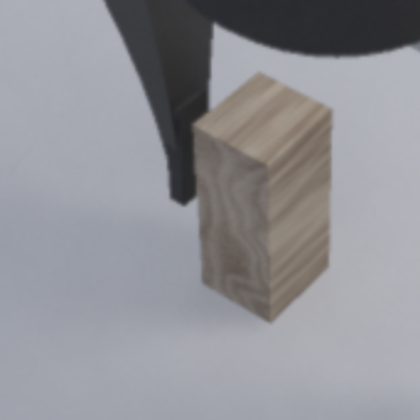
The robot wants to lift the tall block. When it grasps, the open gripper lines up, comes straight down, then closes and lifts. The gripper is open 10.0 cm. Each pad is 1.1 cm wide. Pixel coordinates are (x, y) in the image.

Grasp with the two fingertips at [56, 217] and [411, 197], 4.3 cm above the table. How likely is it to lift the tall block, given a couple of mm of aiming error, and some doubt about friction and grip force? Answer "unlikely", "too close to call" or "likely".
unlikely
